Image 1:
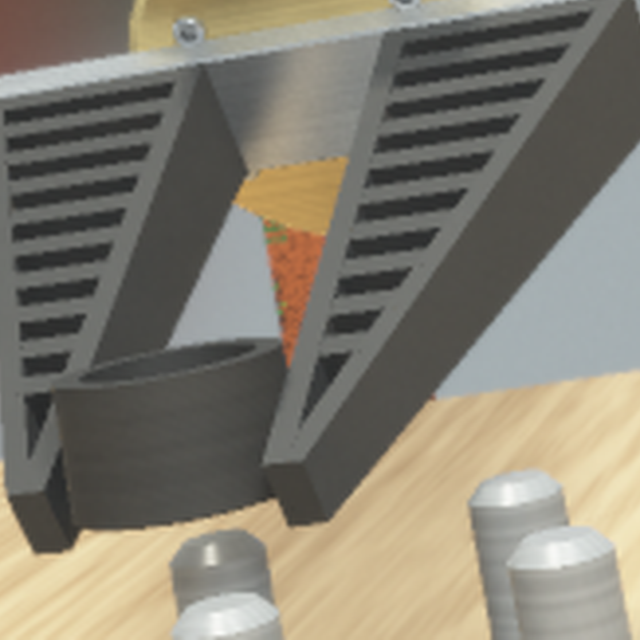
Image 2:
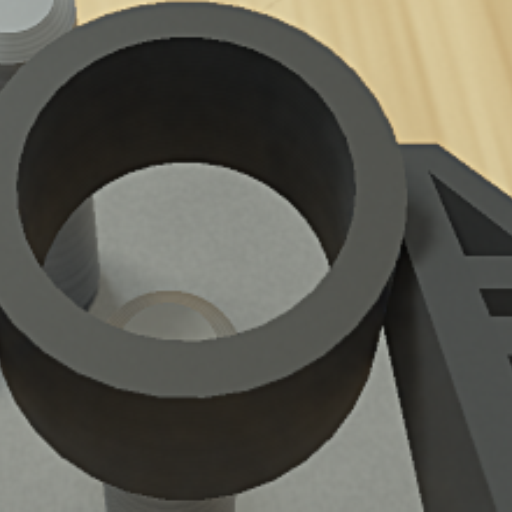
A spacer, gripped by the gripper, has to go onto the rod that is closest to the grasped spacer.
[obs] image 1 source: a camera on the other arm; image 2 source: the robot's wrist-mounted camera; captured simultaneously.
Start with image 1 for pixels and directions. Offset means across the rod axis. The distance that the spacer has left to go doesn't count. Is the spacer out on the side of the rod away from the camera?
No
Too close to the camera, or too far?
Too close.
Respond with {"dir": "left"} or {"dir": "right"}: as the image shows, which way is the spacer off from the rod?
{"dir": "left"}
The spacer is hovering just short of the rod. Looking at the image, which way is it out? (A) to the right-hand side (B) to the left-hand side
B
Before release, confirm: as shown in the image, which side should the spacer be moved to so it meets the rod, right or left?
Right
